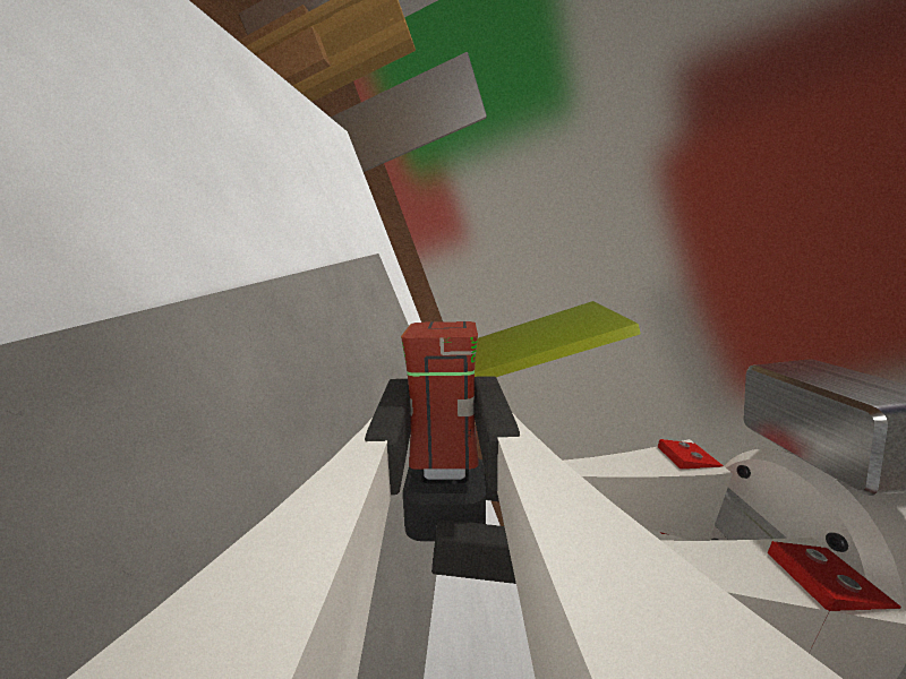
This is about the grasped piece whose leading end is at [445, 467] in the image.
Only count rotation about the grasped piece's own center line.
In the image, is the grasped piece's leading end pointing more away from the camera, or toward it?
away

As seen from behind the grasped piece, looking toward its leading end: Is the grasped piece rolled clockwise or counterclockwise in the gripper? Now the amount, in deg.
clockwise, 3°
